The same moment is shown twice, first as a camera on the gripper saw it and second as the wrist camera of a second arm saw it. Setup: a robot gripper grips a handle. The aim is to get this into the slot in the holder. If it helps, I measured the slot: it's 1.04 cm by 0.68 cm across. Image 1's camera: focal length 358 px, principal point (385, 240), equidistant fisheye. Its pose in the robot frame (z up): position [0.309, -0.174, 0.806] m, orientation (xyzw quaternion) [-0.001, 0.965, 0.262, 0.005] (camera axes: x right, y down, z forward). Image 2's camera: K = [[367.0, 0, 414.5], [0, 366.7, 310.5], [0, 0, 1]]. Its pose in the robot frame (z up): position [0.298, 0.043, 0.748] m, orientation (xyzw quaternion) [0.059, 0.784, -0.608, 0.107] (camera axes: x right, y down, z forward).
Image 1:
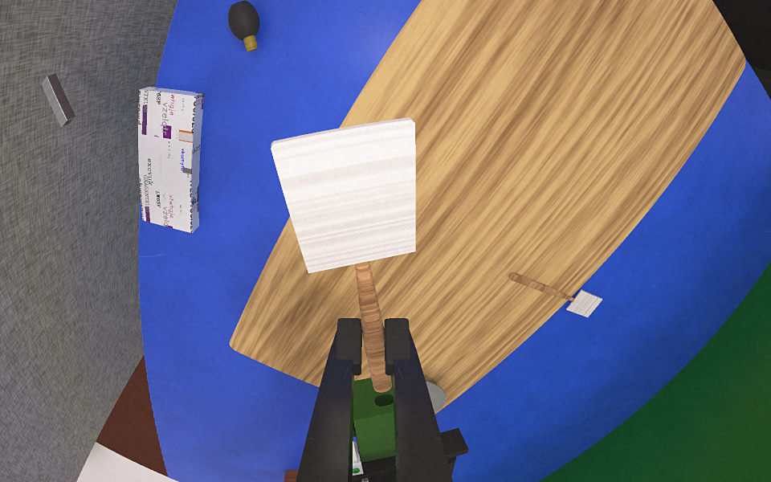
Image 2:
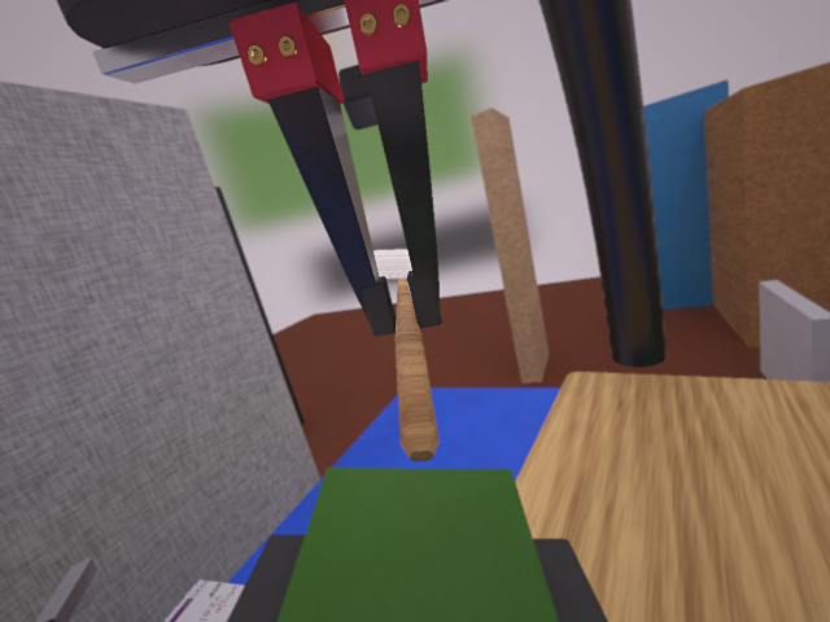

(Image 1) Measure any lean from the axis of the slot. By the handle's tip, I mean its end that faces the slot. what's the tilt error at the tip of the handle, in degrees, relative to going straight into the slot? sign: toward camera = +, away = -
-9.1°
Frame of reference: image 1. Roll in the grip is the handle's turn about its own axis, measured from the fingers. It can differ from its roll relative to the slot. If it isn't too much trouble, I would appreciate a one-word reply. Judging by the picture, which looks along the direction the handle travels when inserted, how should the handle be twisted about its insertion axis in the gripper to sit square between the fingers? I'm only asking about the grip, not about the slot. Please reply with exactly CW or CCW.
CW
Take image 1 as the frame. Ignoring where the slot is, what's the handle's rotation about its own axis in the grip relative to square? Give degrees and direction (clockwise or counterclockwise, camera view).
11.6° counterclockwise
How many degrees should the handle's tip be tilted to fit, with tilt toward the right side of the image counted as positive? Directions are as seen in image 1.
-3.3°
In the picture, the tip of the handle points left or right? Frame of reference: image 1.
right
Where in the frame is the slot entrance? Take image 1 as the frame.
(384, 400)
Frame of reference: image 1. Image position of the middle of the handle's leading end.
(383, 389)
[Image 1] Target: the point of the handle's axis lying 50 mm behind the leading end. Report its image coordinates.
(375, 341)
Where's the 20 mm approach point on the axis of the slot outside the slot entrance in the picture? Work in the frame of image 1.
(384, 380)
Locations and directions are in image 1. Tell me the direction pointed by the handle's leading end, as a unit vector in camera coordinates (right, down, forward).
[0.06, 0.70, 0.71]
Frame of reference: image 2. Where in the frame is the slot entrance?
(424, 503)
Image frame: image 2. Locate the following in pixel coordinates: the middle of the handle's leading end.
(421, 456)
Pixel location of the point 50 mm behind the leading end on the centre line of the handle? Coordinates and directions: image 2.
(408, 335)
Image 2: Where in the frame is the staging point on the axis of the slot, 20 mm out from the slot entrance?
(423, 433)
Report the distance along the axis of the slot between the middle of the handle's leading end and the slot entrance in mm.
12.0 mm
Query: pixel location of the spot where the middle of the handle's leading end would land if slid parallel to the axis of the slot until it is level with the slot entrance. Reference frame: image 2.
(421, 502)
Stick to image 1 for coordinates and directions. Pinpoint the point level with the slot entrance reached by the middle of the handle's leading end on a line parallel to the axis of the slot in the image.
(383, 400)
